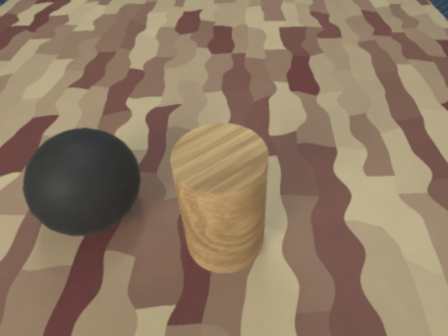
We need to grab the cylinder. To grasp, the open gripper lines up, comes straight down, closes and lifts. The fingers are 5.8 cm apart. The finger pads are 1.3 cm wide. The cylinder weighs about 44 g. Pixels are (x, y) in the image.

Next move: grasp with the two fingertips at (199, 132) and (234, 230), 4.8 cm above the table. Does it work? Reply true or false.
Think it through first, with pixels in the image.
Way in: clear.
The fingers overlap it by 1.2 cm from their tips.
Width at the pads: 3.8 cm
Once gripped, the pads press on it head-on.
Weight: about 44 g
Center of mass: (223, 200), 0.3 cm horizontally from the middle of where it's gripped
The pads can hold that.
Answer: true
